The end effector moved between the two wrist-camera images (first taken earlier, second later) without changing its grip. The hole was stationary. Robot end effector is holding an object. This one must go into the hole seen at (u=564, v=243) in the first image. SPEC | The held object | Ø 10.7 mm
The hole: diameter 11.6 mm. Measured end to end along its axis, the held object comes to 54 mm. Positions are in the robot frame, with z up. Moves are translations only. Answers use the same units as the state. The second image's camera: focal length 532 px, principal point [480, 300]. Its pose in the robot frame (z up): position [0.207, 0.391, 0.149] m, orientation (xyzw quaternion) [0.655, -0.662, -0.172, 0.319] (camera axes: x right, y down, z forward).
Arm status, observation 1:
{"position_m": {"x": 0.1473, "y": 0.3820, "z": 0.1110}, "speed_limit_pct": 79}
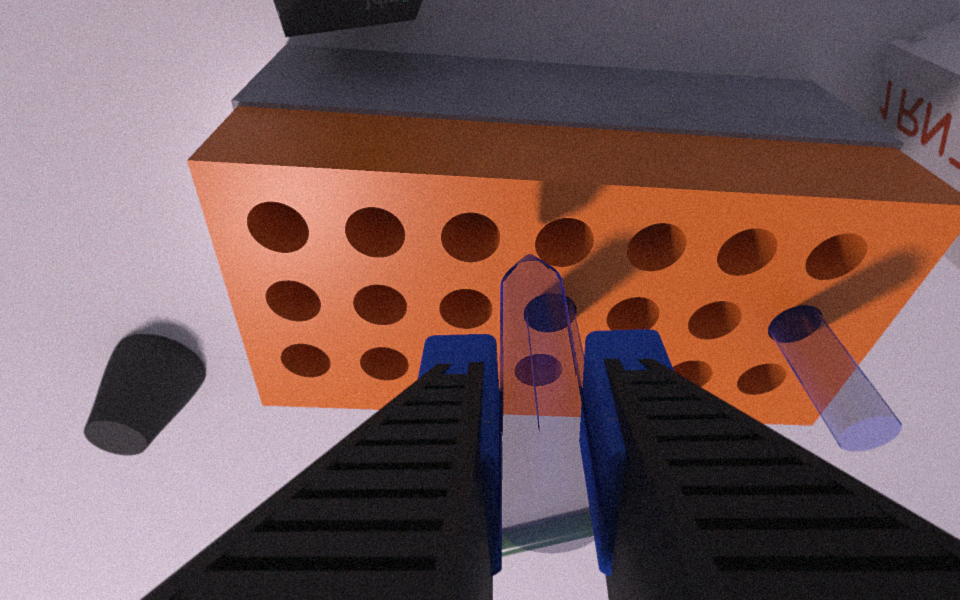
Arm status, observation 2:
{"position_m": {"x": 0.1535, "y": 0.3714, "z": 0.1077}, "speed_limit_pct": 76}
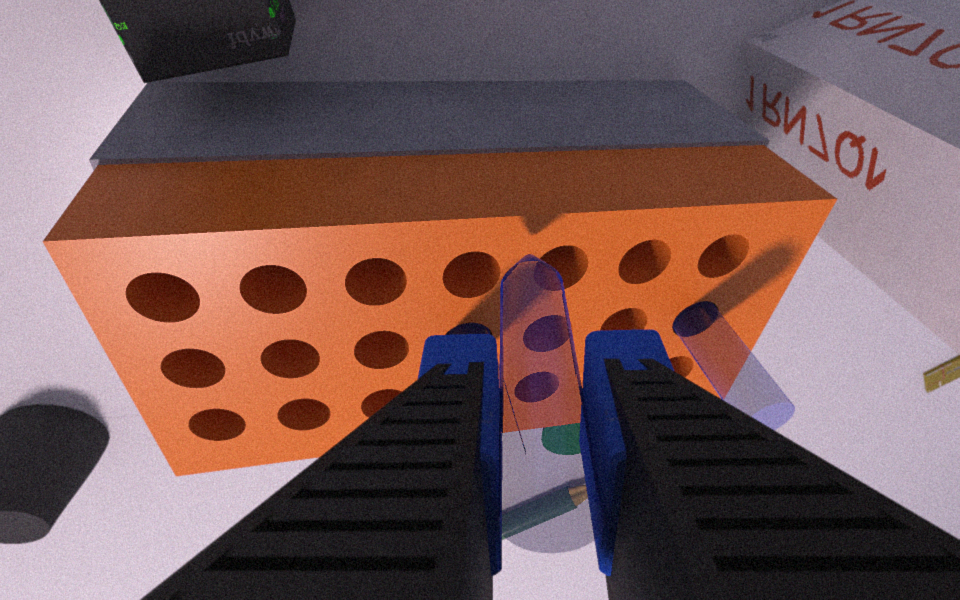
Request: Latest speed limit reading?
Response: 76%

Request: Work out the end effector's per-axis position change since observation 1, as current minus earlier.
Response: {"x": 0.0062, "y": -0.0106, "z": -0.0033}

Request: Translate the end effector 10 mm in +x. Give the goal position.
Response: {"x": 0.1635, "y": 0.3714, "z": 0.1077}
